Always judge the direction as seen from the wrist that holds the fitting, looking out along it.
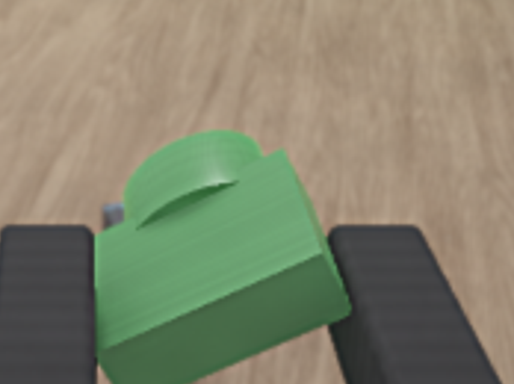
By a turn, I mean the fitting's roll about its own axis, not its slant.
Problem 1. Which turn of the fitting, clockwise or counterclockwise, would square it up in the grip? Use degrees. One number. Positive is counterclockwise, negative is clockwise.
-29
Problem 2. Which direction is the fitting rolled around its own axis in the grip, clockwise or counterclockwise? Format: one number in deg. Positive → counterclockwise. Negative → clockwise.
29
